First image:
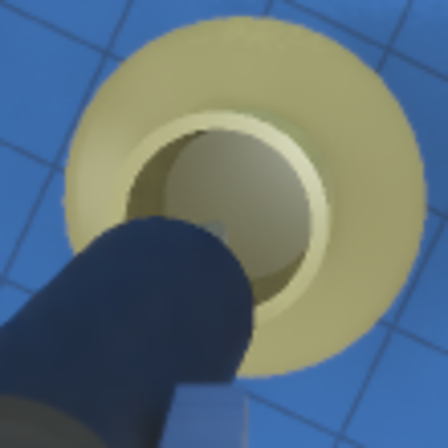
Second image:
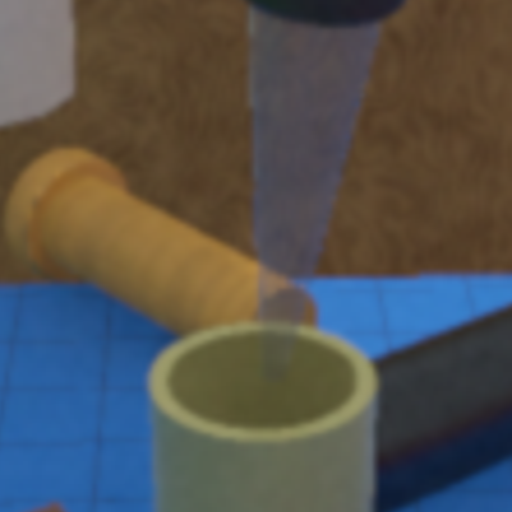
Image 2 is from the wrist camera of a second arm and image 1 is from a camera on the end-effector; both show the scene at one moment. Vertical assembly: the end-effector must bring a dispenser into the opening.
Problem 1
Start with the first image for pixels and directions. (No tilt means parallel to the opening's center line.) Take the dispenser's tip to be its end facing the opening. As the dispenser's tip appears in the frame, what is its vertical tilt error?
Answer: Tip tilted up
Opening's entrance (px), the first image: (218, 222)
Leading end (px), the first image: (215, 232)
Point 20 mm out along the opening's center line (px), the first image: (201, 236)
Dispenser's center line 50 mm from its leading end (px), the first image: (136, 343)
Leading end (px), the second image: (273, 375)
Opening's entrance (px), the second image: (262, 378)
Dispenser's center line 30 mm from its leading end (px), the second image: (307, 81)
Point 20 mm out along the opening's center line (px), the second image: (261, 188)
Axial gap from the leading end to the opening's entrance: 0 mm
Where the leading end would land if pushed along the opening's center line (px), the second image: (273, 377)
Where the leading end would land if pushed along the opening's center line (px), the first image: (215, 232)
